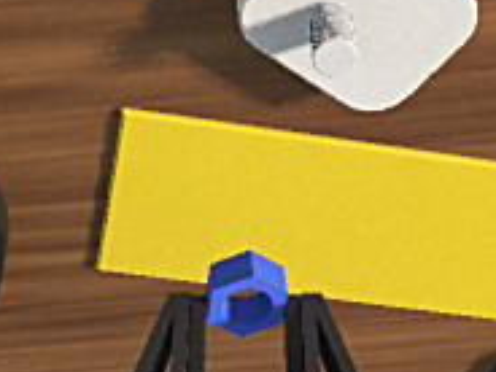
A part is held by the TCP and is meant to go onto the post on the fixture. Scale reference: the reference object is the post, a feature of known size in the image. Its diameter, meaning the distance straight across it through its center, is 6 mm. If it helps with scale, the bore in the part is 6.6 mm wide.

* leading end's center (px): (243, 279)
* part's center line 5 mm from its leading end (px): (247, 306)
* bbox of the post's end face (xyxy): [312, 39, 357, 77]
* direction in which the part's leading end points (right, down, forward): [-0.09, -0.64, 0.76]
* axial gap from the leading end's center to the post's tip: 0.015 m
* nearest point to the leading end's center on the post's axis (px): (345, 131)
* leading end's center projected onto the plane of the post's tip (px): (241, 202)
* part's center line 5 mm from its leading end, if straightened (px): (244, 306)
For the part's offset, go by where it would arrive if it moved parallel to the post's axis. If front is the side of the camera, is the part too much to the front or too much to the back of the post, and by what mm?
Too much to the back, 23 mm.
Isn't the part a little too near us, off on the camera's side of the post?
No
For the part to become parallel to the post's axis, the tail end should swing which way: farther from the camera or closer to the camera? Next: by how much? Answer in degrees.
1 degree closer
